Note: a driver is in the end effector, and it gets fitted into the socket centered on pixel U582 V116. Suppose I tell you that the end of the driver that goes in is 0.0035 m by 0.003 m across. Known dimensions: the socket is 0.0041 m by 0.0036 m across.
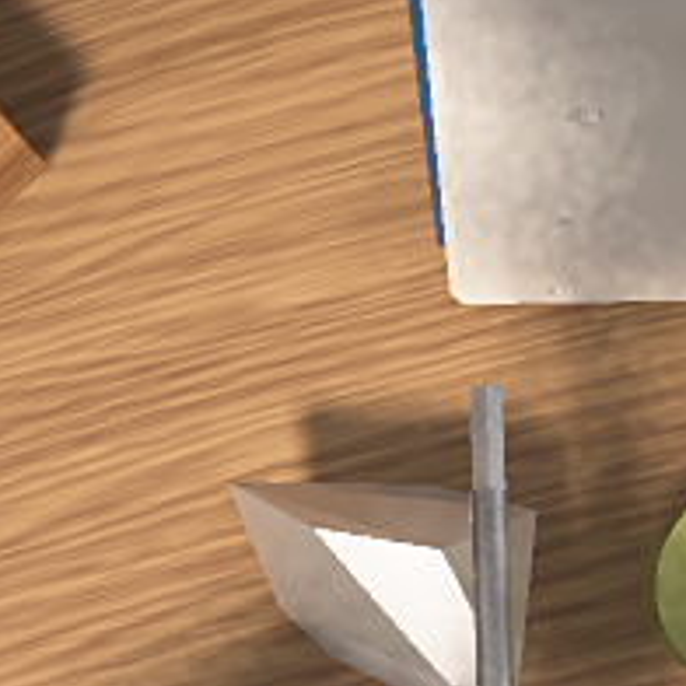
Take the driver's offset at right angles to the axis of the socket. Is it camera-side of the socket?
Yes.

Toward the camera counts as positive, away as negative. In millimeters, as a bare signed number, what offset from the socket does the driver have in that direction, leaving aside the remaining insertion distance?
8.1

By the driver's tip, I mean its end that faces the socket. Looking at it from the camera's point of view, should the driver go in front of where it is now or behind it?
behind

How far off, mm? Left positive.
11.1 mm
